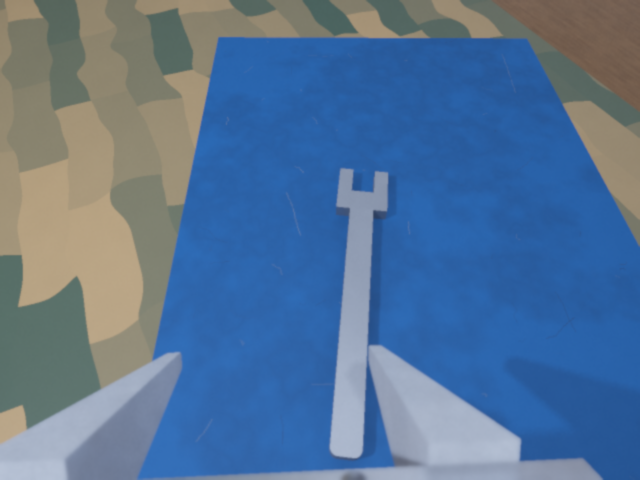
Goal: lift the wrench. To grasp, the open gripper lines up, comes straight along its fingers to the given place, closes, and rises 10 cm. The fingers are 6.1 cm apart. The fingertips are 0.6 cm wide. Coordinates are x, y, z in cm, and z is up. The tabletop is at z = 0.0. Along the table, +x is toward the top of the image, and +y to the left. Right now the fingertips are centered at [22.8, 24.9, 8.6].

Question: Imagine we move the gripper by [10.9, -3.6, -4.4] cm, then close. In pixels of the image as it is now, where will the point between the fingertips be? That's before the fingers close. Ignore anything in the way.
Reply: [357, 194]

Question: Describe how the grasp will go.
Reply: The fingers miss it, and close on air.
